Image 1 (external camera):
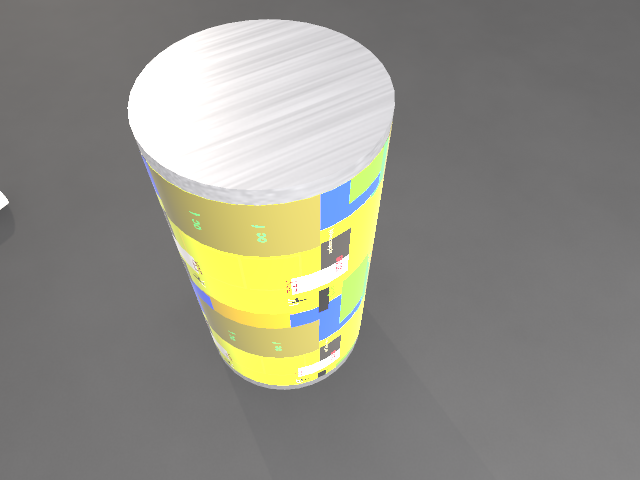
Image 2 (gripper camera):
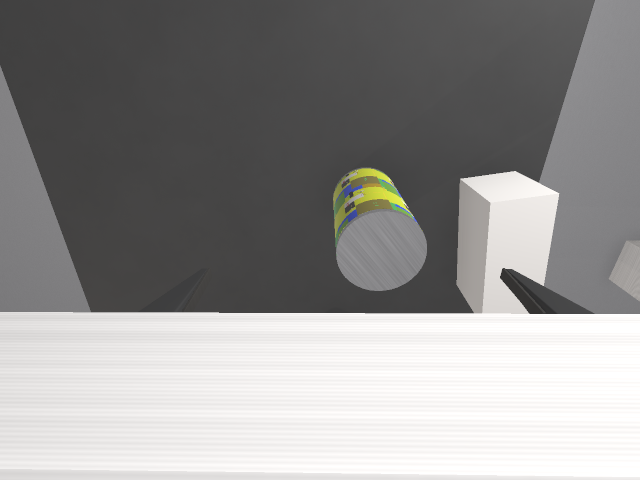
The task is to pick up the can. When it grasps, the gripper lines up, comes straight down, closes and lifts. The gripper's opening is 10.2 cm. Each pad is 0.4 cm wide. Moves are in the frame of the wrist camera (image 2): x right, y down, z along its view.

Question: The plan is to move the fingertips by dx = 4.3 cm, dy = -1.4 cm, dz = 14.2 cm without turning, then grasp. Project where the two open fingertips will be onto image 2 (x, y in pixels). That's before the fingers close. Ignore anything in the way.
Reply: (325, 236) and (456, 236)

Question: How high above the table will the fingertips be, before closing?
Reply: 10.2 cm

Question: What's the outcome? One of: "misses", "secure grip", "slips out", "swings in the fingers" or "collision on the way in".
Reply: secure grip
